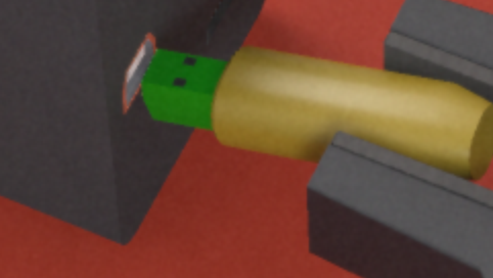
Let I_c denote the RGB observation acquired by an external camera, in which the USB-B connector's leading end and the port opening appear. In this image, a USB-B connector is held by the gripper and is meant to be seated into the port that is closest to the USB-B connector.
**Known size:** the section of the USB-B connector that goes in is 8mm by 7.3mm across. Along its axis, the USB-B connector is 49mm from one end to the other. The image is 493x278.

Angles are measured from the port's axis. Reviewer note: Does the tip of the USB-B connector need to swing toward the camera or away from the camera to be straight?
The tip needs to swing 12° toward the camera.
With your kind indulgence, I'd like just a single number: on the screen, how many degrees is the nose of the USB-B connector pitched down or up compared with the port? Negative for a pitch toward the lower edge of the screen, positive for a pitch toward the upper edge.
-10°
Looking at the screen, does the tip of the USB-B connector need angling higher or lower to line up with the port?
Higher
